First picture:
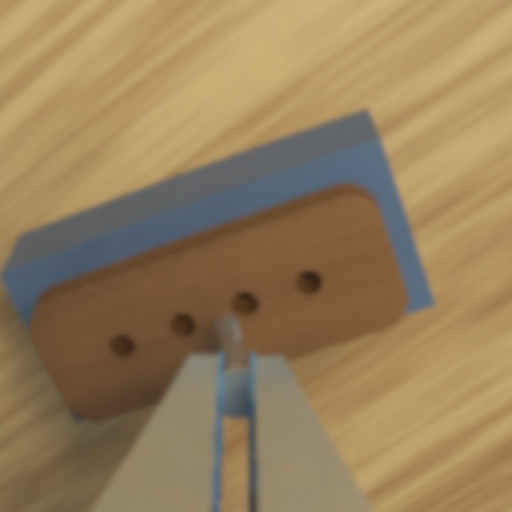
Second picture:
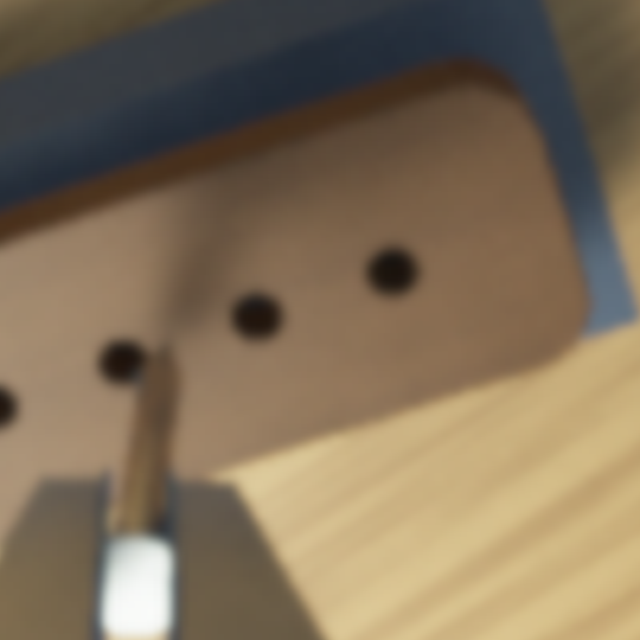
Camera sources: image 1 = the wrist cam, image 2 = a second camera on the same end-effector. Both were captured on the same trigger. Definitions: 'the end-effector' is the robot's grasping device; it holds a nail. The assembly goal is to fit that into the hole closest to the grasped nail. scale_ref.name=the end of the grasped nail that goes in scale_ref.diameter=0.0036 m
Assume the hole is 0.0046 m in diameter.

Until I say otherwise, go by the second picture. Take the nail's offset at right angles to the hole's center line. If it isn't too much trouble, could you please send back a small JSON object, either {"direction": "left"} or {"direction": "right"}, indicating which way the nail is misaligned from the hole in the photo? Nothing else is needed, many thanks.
{"direction": "right"}
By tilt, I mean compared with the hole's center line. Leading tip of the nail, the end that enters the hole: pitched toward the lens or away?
Toward the lens
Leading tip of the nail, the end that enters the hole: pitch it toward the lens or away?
Away
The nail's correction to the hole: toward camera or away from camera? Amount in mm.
Away from camera, 1.8 mm.
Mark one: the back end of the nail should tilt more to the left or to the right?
right
